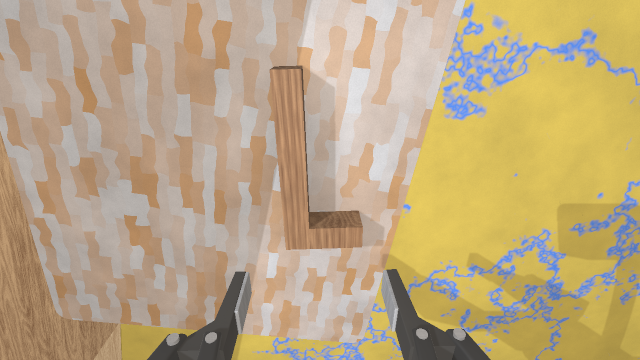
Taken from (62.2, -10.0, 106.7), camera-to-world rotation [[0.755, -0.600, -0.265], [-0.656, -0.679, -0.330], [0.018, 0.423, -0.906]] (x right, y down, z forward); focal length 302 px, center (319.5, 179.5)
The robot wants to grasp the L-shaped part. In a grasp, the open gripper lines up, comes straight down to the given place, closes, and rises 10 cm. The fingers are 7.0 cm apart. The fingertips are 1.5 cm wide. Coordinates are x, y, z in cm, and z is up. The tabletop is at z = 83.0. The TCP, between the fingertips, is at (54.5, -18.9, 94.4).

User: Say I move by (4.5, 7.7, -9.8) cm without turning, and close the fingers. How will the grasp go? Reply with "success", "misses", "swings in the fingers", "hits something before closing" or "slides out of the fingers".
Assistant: success

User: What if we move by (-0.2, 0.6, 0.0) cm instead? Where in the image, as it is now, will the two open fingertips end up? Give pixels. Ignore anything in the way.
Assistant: (240, 277) and (373, 275)

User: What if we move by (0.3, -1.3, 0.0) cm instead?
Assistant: (272, 292) and (400, 290)

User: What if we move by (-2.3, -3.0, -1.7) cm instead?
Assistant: (265, 307) and (375, 305)

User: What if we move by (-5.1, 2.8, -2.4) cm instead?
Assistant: (167, 270) and (281, 268)
